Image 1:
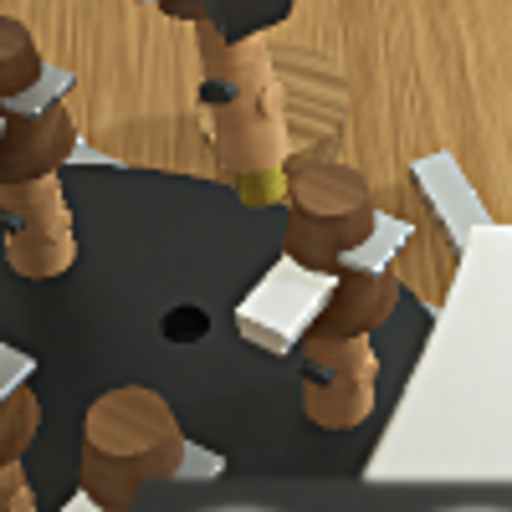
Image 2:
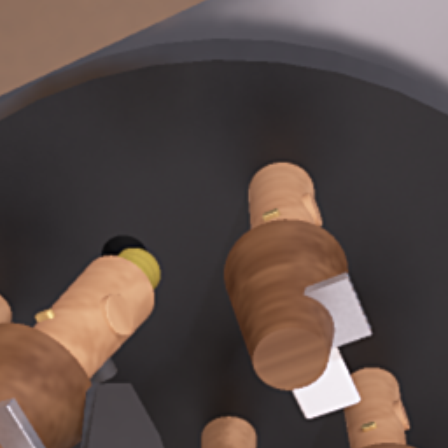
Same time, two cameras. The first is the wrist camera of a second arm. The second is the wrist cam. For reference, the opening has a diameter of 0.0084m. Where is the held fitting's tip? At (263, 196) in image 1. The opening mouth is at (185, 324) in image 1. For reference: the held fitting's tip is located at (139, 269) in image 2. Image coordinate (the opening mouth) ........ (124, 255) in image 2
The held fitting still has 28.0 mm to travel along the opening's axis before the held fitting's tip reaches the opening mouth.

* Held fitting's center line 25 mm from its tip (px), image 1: (233, 53)
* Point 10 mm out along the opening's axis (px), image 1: (179, 285)
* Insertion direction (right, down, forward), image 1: [-0.03, 0.70, 0.71]
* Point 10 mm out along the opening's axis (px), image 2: (119, 284)
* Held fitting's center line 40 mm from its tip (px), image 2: (8, 410)
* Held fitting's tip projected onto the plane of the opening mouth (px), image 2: (151, 186)
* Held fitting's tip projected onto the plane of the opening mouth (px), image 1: (271, 309)
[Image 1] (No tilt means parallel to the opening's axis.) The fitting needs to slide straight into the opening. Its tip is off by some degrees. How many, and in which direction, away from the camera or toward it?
19 degrees, toward the camera.
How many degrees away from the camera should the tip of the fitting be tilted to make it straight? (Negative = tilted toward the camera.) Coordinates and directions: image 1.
19°
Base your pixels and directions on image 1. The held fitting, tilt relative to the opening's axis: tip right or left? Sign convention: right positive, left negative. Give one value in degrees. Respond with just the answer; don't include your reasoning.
6
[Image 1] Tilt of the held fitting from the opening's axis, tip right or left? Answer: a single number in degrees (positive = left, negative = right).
-6
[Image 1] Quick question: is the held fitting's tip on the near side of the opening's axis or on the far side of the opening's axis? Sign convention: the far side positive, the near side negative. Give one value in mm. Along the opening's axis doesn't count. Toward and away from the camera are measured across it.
1.1
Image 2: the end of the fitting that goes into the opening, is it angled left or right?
right
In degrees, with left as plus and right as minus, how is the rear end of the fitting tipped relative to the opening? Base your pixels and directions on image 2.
+19°
